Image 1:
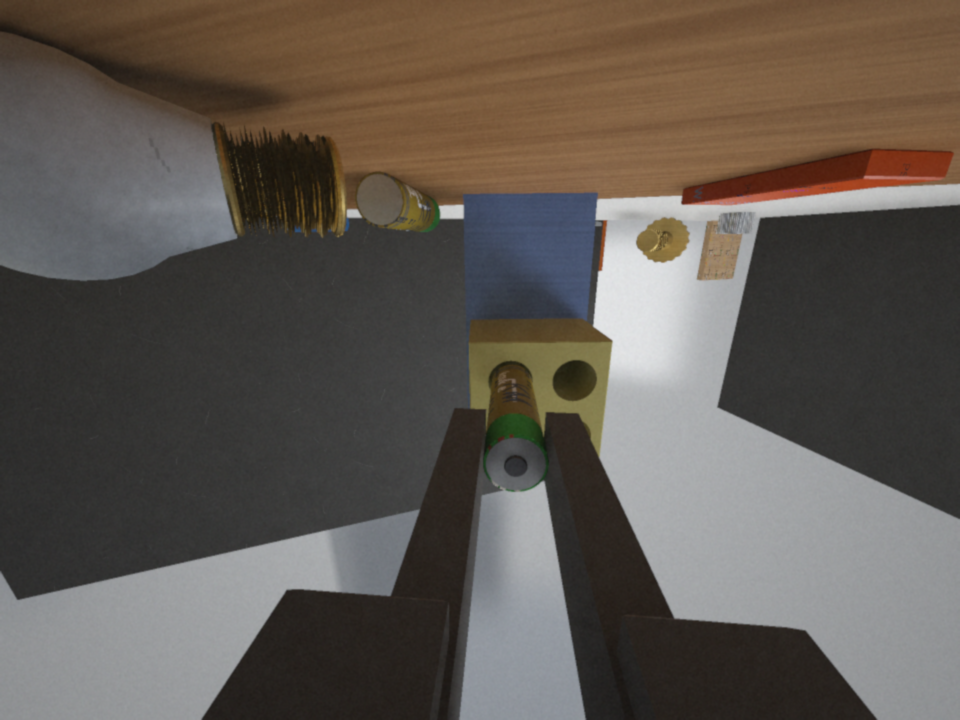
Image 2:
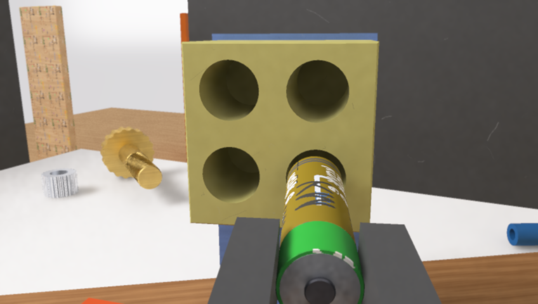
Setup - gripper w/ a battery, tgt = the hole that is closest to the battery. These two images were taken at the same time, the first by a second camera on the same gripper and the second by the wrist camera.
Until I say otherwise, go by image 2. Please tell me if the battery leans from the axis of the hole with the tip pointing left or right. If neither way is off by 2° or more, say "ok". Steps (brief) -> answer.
Tip at (314, 182)
50 mm back along its center line: (318, 254)
If it were straight, that would be at (301, 245)
The difference has a component of 17.7 px right
At about 4.3 px/mm, that's 17.7 / 4.3 = 4.1 mm
Its back end leans asin(4.1 / 50) = 5° that way, so its tip points left
Final answer: left
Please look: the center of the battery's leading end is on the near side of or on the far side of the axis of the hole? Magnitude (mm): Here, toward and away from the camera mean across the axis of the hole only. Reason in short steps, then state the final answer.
Image 2: tip at (314, 182), hole at (315, 178)
Image 1: tip at (511, 383), hole at (510, 381)
Let g be the gap along the axis, d the offset away from image 2's camera, and s the offset to the right in image 2
s ≈ -0.2 mm
In image 2 it looks 1.2 mm out along the axis: 0.3 g + 0.95 d = 1.2
In image 1 it looks 1.0 mm out along the axis: 0.39 g - 0.85 d - 0.36 s = 1.0
Solving: g = 3.0 mm, d = 0.3 mm
Final answer: far side, 0.3 mm
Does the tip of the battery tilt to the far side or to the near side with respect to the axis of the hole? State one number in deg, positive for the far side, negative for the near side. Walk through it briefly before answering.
Tip at (314, 182)
50 mm back along its center line: (318, 254)
If it were straight, that would be at (301, 245)
The difference has a component of 5.2 px to the far side
At about 3.9 px/mm, that's 5.2 / 3.9 = 1.3 mm
Its back end leans asin(1.3 / 50) = 1° that way, so its tip points to the near side
Final answer: -1
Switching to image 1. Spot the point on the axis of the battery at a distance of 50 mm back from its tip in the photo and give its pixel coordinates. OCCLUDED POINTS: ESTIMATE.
(514, 438)
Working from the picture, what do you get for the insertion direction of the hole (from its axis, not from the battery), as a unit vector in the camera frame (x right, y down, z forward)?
[-0.01, -0.32, 0.95]
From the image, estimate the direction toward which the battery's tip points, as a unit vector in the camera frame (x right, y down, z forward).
[0.07, -0.28, 0.96]
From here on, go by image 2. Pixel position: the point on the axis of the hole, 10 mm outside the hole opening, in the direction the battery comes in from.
(314, 187)
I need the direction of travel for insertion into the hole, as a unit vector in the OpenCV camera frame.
[0.15, -0.24, 0.96]
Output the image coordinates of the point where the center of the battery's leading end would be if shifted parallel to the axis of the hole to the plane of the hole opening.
(314, 179)
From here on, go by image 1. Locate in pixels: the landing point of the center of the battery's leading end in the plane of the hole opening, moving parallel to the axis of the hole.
(511, 381)
